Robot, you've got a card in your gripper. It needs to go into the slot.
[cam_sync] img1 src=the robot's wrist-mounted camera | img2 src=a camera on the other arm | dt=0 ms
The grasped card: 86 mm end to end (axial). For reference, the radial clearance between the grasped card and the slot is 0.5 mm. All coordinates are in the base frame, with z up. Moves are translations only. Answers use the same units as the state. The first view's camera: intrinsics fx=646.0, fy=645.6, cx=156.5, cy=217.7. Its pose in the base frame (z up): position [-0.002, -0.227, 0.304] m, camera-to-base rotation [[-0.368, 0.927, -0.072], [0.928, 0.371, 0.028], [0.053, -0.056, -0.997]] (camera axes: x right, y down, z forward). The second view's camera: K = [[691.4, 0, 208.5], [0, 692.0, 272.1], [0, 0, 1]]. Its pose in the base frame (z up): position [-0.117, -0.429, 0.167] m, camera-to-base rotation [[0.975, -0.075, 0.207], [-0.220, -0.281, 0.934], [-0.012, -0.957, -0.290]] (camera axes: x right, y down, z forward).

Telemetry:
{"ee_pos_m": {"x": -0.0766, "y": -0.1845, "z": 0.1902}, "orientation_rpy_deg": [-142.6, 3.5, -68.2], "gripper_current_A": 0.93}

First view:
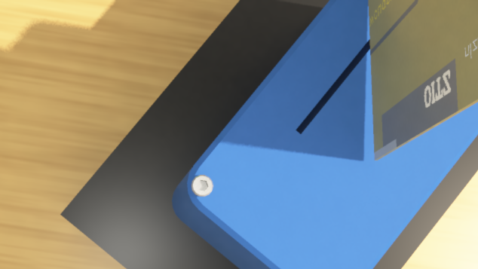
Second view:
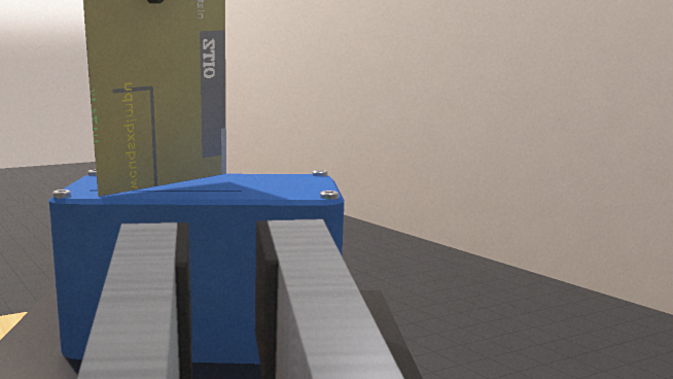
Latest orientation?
[-142.6, 3.5, -68.2]
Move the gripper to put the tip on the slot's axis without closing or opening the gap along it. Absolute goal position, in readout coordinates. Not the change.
{"x": -0.0776, "y": -0.1892, "z": 0.1902}
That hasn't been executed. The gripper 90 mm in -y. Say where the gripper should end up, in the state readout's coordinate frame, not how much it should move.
{"x": -0.0766, "y": -0.2745, "z": 0.1902}
